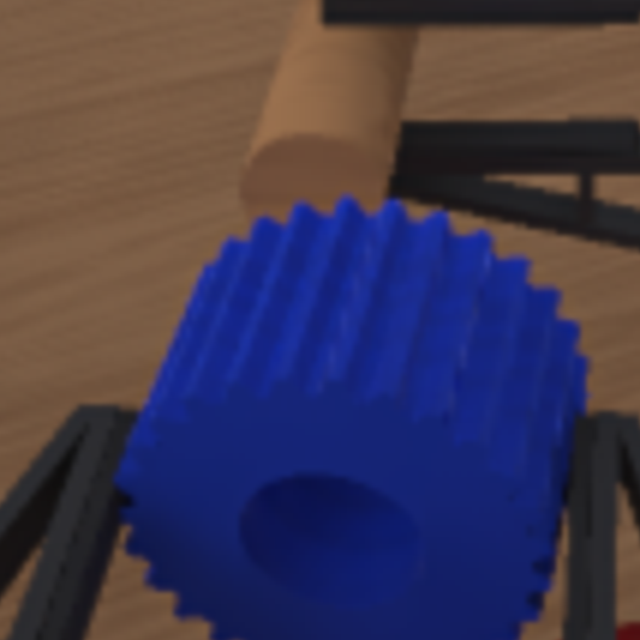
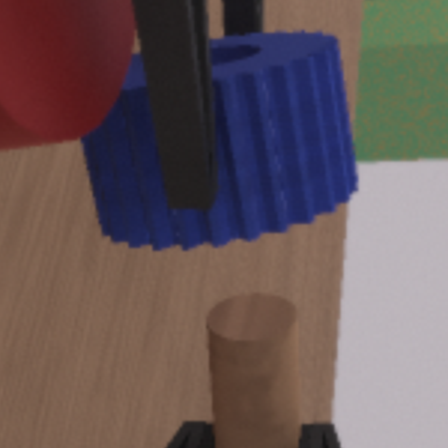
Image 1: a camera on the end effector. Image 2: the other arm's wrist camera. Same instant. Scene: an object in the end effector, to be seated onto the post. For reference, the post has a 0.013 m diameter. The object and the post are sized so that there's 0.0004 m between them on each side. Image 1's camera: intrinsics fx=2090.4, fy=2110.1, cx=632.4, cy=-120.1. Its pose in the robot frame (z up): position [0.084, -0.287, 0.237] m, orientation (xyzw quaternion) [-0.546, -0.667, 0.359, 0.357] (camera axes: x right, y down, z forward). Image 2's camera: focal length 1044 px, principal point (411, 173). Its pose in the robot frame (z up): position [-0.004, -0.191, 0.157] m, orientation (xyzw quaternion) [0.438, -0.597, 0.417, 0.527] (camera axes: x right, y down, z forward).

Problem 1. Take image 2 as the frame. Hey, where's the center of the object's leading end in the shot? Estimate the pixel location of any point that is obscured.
(231, 202)
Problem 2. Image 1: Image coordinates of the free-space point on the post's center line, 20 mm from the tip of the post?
(276, 331)
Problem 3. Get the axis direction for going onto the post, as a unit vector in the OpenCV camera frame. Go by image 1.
[0.00, -0.41, 0.91]
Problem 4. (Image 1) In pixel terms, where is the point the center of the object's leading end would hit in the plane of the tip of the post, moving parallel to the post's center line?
(415, 200)
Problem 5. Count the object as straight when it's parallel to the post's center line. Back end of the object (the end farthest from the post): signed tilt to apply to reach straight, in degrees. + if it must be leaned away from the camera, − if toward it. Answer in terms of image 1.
-9°
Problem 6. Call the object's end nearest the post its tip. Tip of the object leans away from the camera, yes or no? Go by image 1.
No
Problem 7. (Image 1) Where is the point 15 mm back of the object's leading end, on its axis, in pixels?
(344, 502)
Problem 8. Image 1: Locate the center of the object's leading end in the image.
(388, 355)
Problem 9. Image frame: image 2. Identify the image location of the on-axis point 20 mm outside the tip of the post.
(246, 189)
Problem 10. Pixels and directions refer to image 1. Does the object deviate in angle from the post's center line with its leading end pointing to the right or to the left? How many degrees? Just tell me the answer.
Right, 5°
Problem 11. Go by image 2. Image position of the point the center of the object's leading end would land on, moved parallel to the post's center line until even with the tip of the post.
(239, 352)
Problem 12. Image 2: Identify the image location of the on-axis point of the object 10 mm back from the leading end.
(217, 126)
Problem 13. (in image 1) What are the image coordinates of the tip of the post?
(312, 196)
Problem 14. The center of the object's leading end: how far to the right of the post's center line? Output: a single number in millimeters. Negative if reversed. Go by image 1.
9.2
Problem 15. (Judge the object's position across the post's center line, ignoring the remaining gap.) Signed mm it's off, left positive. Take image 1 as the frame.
-9.2 mm
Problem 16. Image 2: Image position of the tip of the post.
(252, 316)
